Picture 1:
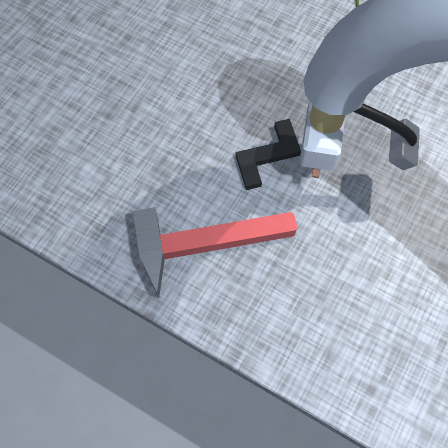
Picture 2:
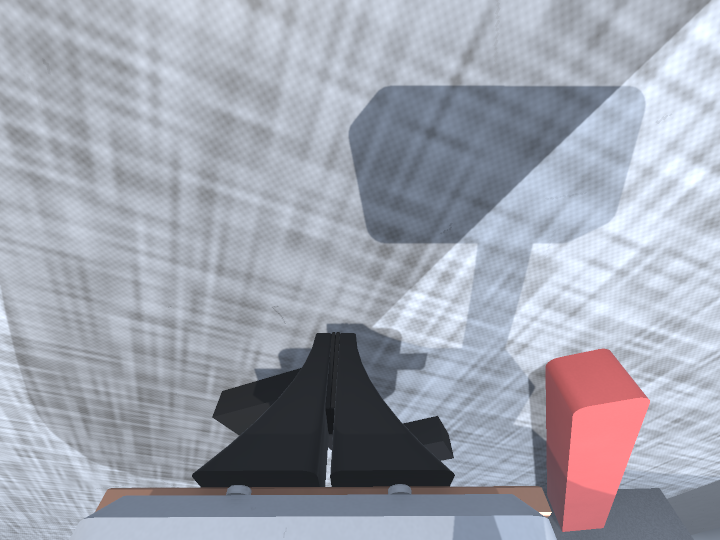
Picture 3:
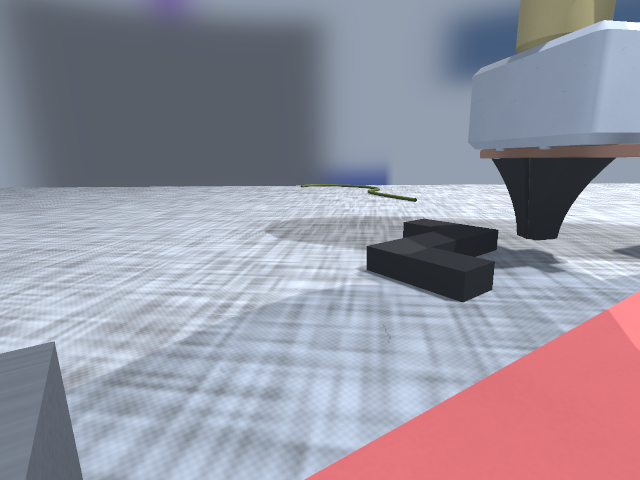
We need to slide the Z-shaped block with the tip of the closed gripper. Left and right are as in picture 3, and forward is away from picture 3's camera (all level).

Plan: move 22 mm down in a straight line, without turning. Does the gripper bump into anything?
Yes
